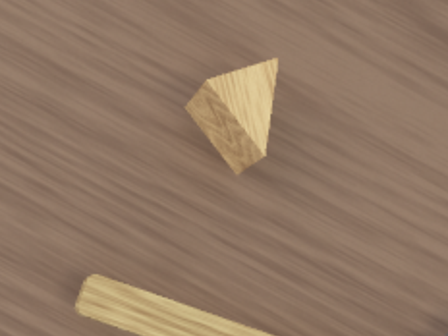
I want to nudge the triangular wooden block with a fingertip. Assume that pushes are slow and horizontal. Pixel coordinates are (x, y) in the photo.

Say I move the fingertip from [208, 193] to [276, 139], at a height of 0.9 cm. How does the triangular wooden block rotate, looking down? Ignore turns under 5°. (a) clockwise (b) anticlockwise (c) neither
b
